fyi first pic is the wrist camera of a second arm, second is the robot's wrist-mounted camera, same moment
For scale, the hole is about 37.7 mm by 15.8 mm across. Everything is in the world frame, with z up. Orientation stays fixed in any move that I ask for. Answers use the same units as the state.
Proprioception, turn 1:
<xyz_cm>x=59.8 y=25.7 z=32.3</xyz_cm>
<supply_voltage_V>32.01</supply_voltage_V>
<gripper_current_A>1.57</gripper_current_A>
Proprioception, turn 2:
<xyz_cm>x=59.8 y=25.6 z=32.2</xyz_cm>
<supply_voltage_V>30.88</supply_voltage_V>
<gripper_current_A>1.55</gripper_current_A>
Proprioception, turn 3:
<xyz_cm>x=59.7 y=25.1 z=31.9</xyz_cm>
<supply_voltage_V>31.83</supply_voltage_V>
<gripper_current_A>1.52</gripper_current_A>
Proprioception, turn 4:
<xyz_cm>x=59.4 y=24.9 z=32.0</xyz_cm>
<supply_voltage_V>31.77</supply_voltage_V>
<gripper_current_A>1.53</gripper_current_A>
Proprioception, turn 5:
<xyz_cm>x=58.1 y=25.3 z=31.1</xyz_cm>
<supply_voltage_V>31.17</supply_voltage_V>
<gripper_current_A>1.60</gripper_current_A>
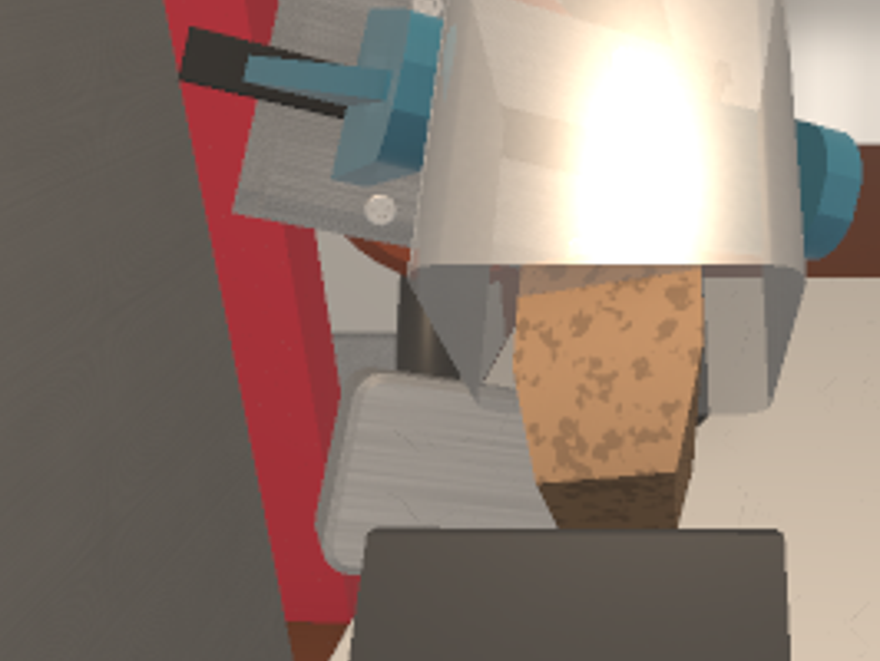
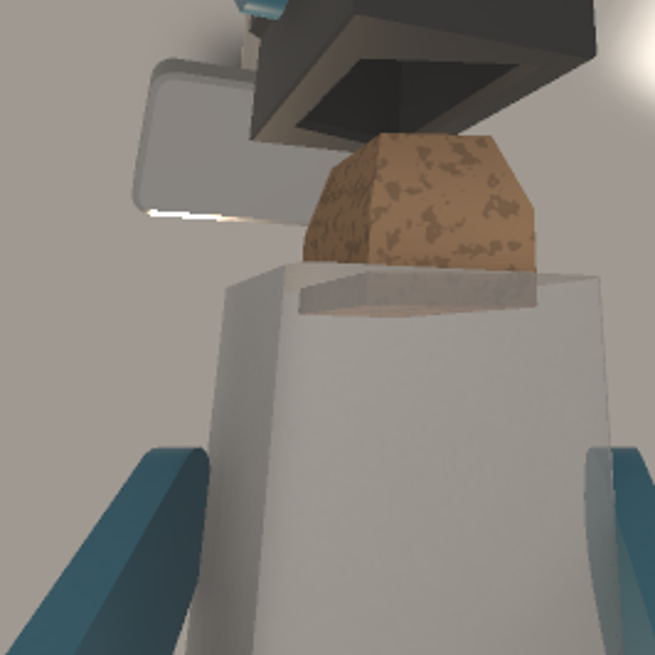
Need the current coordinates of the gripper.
x=58.1 y=25.3 z=31.1
